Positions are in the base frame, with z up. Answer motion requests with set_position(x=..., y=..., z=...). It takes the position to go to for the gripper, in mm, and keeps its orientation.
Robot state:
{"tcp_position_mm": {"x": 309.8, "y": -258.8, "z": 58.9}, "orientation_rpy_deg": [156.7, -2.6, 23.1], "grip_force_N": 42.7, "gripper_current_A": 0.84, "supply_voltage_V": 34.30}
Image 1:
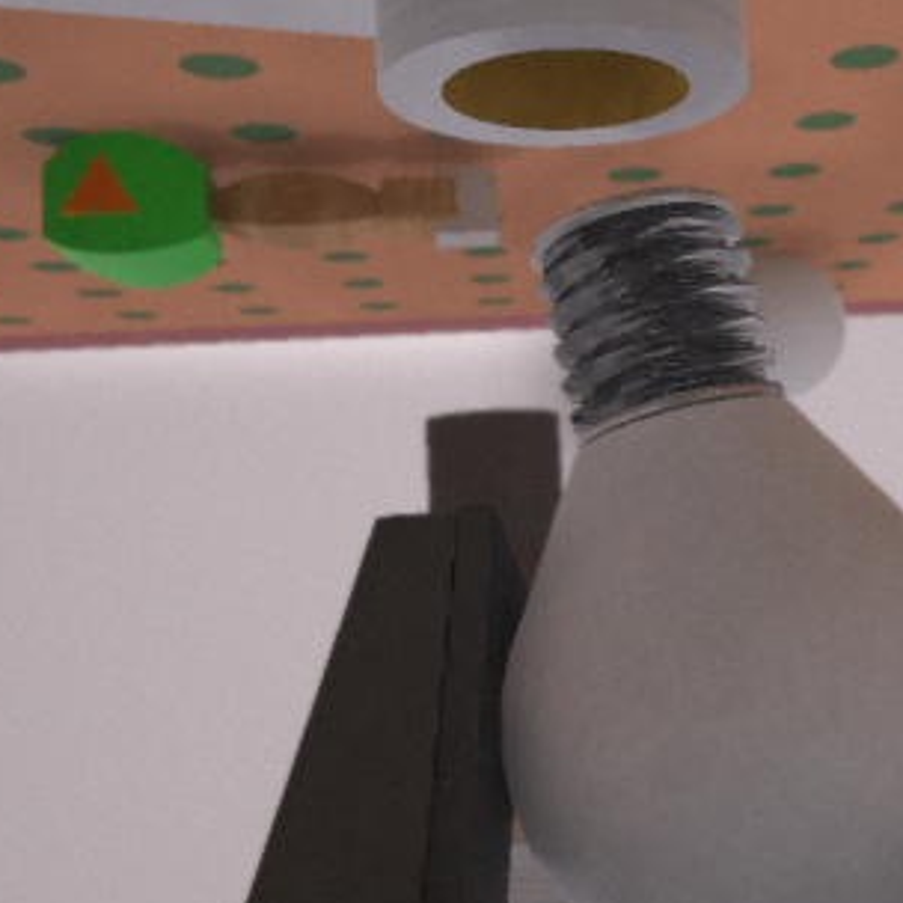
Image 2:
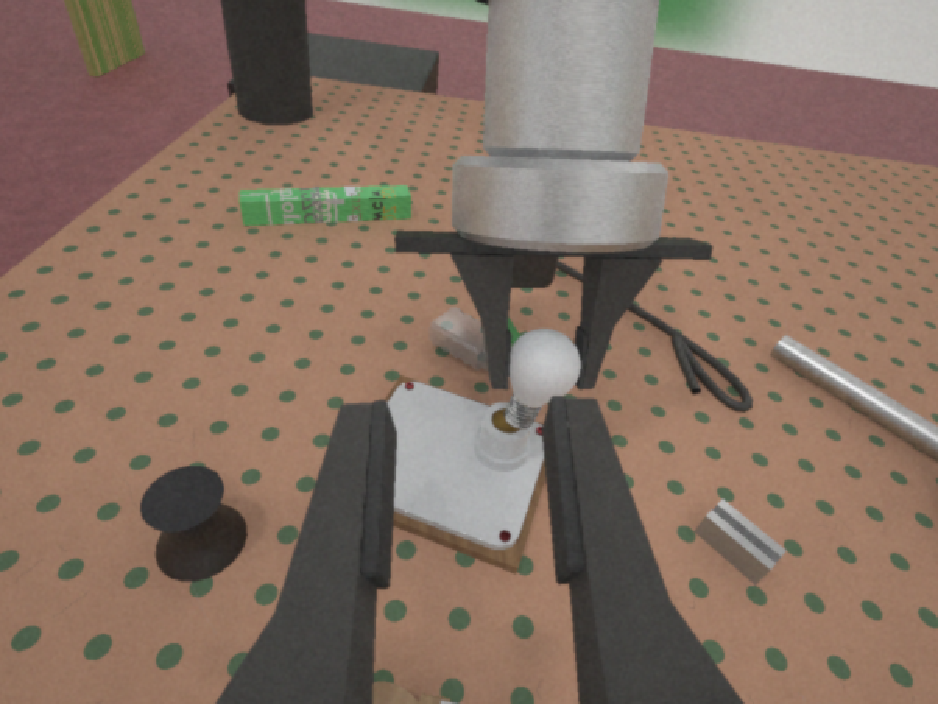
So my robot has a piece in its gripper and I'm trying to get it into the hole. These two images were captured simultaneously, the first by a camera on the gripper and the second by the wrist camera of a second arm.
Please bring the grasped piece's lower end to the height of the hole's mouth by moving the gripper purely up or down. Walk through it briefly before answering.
Now at {"x": 309.8, "y": -258.8, "z": 58.9}
Move by {"x": 0.0, "y": 0.0, "z": -7.5}
x: 309.8 + 0.0 = 309.8
y: -258.8 + 0.0 = -258.8
z: 58.9 - 7.5 = 51.4
So: set_position(x=309.8, y=-258.8, z=51.4)

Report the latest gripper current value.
0.84 A

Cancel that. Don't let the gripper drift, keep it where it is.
set_position(x=309.8, y=-258.8, z=58.9)
